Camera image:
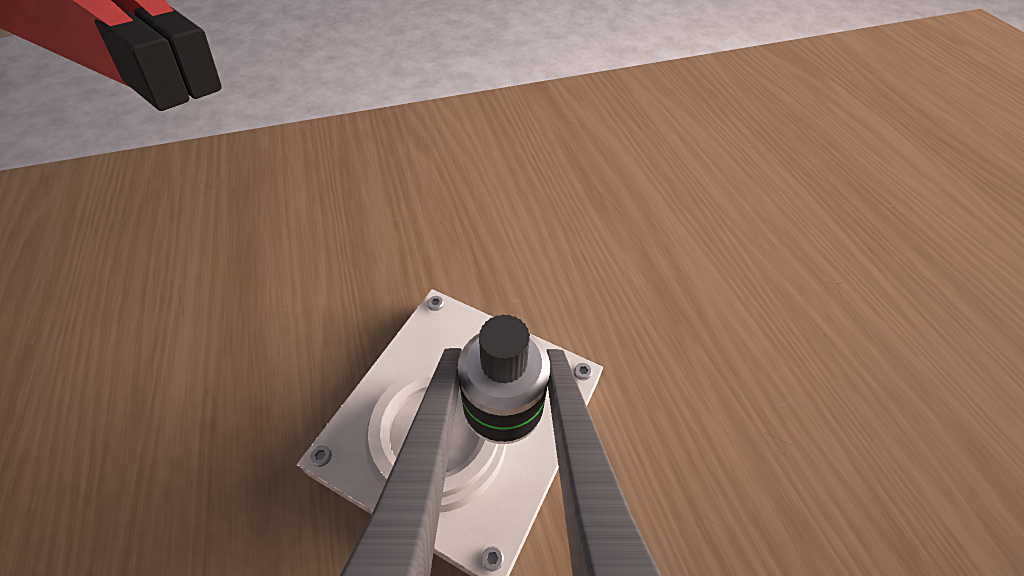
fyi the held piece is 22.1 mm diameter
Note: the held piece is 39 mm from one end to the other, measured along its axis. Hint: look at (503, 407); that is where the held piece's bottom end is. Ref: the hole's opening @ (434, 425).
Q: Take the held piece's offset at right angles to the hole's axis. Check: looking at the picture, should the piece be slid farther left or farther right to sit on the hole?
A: Farther left

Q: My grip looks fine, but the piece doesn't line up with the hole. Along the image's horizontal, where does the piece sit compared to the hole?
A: To the right of it.

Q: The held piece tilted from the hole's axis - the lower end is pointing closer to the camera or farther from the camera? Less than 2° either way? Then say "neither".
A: neither
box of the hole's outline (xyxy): [387, 382, 480, 472]
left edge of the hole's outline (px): (387, 433)
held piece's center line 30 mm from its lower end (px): (504, 355)
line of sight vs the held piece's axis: 23°
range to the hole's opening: 15.4 cm
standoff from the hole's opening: 11.2 mm
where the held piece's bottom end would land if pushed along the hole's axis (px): (503, 422)
